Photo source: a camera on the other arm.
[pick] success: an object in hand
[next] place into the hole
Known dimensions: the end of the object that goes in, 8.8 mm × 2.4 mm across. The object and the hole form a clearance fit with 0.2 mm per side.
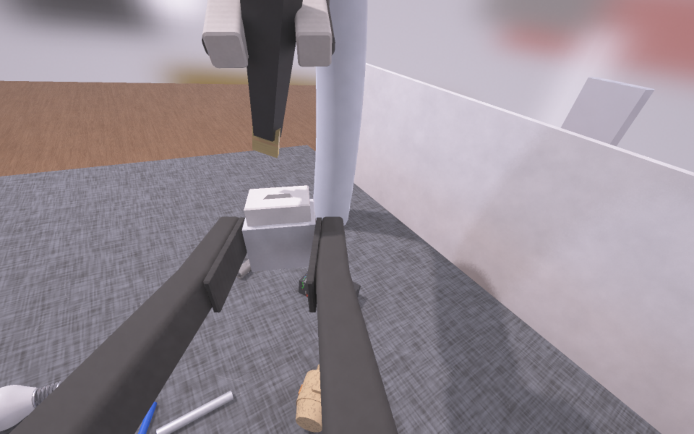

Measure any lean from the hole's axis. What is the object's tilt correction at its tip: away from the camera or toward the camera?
The tip needs 5° toward the camera.

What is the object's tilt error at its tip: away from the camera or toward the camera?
The tip is off by 5° away from the camera.

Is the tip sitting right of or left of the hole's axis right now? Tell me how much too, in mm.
Left, 1.4 mm

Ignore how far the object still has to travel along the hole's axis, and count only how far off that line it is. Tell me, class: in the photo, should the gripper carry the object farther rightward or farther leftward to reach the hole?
It should carry it farther rightward.

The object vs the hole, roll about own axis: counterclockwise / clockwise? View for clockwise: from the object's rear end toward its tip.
Clockwise

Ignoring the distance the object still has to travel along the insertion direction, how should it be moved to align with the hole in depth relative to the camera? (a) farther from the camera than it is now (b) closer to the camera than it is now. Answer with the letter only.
b

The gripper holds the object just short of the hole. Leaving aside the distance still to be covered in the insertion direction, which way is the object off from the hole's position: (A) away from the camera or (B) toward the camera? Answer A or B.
A

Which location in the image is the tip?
(266, 152)

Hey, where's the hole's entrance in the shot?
(278, 196)

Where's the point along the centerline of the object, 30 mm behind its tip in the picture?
(270, 40)

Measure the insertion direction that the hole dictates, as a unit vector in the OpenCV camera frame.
[0.00, 0.83, 0.55]

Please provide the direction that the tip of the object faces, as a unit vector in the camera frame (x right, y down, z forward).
[-0.18, 0.80, 0.58]

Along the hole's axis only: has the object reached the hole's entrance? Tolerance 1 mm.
No

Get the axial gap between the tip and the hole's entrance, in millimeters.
13.0 mm

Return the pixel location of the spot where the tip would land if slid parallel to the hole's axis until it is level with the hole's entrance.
(272, 190)

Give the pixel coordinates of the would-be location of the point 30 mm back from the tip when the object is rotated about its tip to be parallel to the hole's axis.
(249, 37)
